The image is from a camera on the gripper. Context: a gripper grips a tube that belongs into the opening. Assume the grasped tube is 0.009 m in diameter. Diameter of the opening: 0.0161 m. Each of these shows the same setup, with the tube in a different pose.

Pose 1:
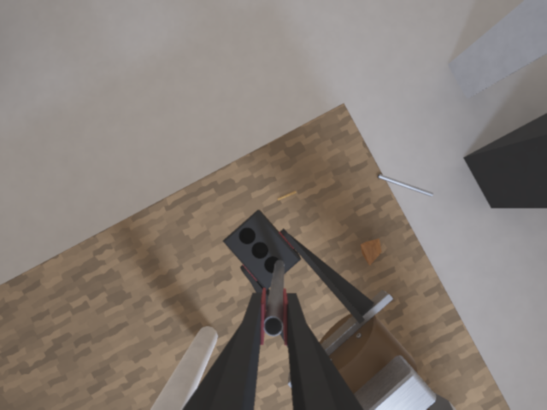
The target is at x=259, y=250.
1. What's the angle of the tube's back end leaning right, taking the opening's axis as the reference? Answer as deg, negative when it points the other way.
-2

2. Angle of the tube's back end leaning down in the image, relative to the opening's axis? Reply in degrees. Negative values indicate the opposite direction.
0

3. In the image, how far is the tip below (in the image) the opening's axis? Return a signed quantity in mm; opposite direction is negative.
13.3
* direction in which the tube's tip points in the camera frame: [0.05, 0.02, 1.00]

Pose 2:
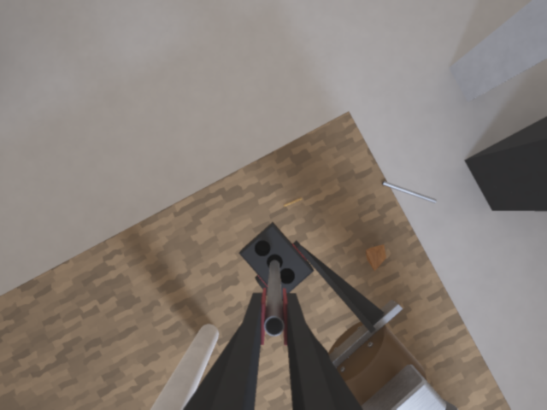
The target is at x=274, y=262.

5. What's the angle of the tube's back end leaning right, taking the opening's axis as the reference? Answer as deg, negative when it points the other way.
0

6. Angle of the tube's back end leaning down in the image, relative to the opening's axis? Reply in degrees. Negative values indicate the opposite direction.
0

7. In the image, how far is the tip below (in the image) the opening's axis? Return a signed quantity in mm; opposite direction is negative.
0.0
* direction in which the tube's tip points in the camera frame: [0.01, 0.02, 1.00]

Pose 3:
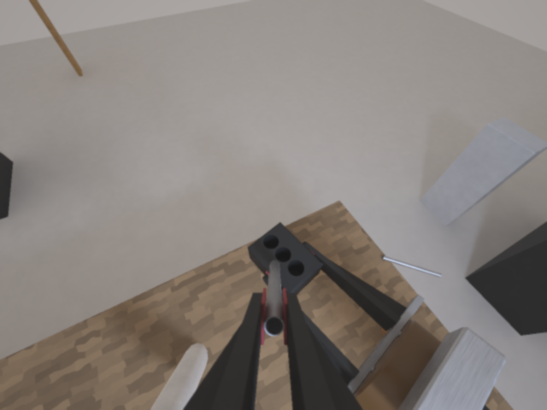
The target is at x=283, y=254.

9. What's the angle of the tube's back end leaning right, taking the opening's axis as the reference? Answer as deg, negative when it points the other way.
2

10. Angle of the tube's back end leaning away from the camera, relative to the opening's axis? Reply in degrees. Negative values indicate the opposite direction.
-33

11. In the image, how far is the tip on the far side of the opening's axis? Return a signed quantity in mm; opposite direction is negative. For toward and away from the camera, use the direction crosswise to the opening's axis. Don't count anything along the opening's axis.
-13.7
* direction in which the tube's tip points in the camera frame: [0.01, 0.02, 1.00]

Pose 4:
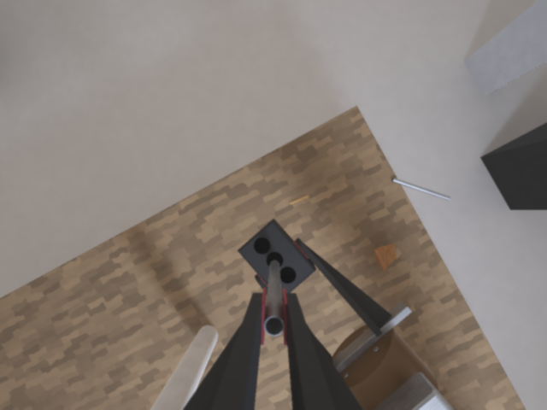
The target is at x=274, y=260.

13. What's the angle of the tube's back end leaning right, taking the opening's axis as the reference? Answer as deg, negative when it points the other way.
2

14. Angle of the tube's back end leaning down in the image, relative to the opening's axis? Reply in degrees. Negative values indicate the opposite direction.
0

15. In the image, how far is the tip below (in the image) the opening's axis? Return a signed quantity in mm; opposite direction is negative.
4.3
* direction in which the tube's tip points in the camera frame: [0.01, 0.02, 1.00]

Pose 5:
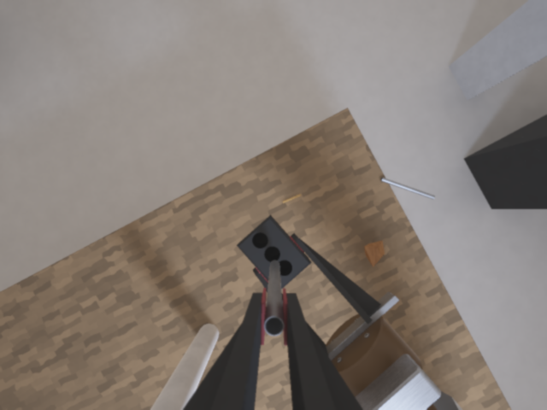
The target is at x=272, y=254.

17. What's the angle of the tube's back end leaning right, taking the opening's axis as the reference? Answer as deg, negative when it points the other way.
0

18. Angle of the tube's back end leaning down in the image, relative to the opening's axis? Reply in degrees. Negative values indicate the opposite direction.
0

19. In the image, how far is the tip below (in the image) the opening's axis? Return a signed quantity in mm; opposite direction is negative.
7.6
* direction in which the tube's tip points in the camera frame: [0.01, 0.02, 1.00]

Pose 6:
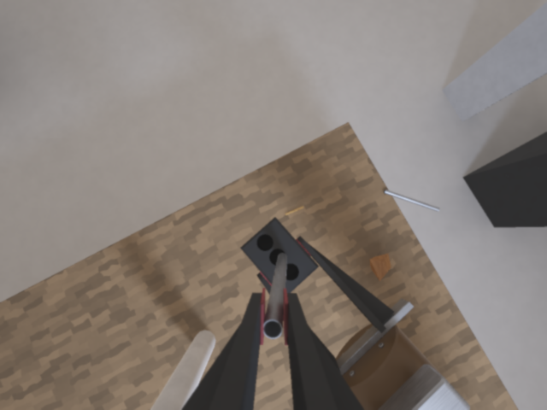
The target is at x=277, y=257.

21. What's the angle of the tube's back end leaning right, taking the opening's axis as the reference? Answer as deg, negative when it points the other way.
-4

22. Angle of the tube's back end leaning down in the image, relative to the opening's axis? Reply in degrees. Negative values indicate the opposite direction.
9

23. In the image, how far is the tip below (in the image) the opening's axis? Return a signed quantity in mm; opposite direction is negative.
0.2
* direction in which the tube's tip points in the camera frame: [0.07, -0.05, 1.00]

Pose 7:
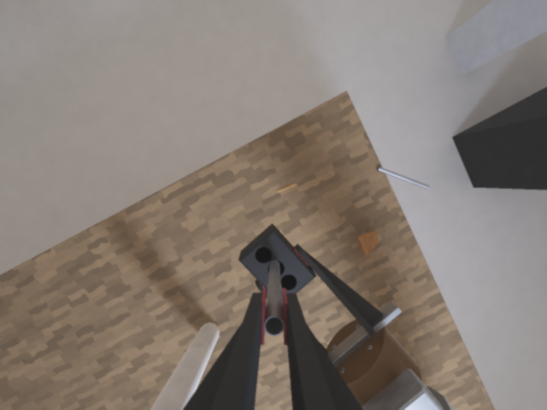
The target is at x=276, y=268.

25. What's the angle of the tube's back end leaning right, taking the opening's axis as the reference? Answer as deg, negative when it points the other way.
-2

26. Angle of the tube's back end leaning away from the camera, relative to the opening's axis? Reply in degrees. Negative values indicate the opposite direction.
-7

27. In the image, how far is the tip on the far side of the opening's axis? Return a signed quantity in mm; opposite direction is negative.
-5.2
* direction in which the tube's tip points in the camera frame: [0.01, 0.02, 1.00]

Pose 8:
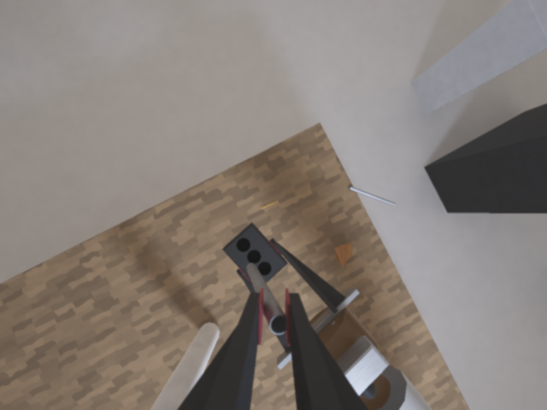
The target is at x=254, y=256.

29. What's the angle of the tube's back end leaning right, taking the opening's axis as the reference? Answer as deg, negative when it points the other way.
6

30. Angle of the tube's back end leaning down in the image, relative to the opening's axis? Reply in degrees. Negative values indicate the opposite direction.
-1

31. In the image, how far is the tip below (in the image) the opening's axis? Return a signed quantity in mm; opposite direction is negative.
0.6
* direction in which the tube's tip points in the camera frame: [-0.20, 0.04, 0.98]
